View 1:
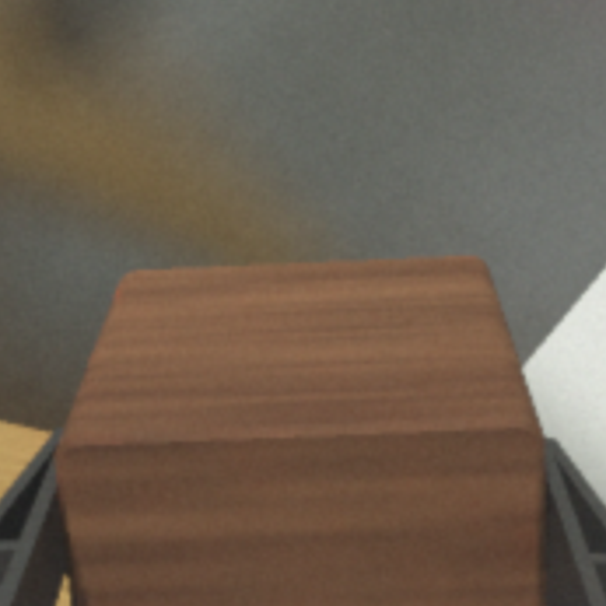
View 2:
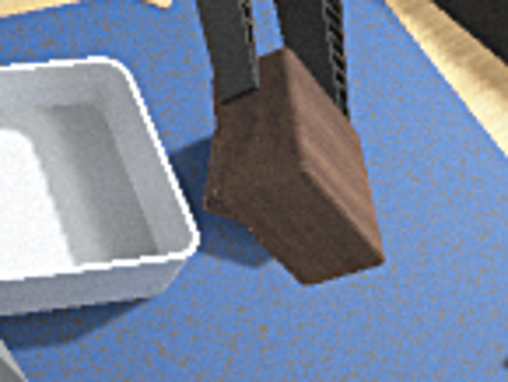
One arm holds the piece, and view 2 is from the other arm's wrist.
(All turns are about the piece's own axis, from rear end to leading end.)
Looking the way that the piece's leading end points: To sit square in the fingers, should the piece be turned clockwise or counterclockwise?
clockwise

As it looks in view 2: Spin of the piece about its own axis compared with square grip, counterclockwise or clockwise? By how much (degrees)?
4° clockwise

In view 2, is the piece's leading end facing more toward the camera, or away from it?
toward
